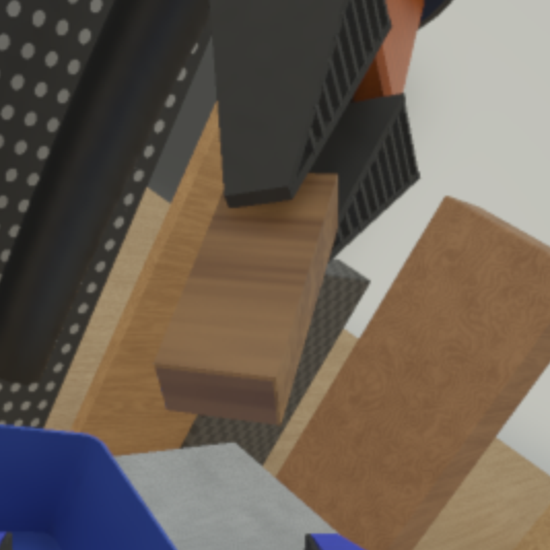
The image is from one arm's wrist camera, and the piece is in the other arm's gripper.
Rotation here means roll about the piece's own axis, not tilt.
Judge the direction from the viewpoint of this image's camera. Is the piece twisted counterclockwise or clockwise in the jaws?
clockwise
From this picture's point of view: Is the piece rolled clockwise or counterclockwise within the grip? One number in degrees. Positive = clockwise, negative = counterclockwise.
12
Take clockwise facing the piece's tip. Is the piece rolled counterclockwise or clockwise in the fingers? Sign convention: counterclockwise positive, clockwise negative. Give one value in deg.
-12
